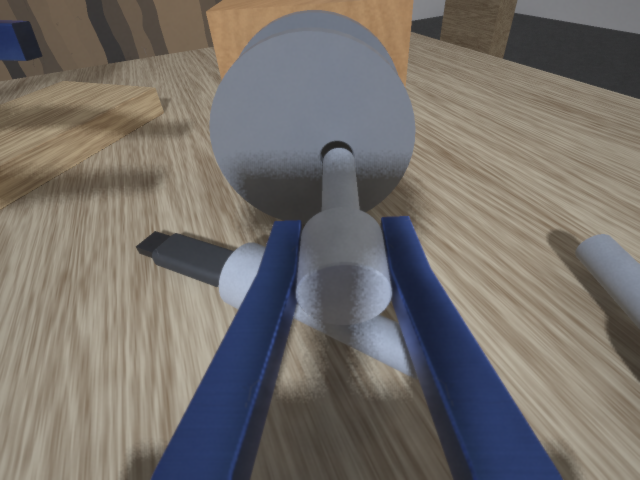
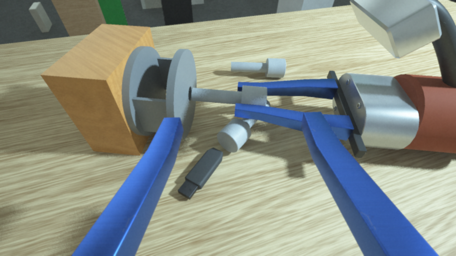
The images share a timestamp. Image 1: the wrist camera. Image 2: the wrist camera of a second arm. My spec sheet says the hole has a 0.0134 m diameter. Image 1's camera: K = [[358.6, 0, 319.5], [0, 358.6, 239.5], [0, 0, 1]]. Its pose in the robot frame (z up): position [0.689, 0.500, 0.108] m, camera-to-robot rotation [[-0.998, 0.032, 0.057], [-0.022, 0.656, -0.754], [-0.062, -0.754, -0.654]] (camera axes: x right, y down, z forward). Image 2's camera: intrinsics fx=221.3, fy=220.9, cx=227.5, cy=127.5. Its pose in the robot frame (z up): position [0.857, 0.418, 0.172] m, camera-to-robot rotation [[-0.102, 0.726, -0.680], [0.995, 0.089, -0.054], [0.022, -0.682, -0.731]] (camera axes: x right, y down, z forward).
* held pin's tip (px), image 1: [338, 162]
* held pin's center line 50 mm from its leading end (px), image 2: [243, 98]
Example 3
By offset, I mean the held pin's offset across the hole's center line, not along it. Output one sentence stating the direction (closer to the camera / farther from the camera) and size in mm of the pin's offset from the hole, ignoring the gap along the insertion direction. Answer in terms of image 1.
The pin is 1 mm farther from the camera.
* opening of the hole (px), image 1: [336, 156]
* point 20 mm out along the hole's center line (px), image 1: [337, 183]
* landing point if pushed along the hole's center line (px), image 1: [338, 159]
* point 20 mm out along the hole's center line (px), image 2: [210, 95]
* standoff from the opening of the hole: 2 mm
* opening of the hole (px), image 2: [190, 93]
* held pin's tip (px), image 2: [192, 94]
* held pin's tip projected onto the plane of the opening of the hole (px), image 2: [190, 94]
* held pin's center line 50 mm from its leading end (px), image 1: [341, 244]
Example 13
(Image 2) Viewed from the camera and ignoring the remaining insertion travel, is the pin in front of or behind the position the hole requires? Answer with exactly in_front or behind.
behind
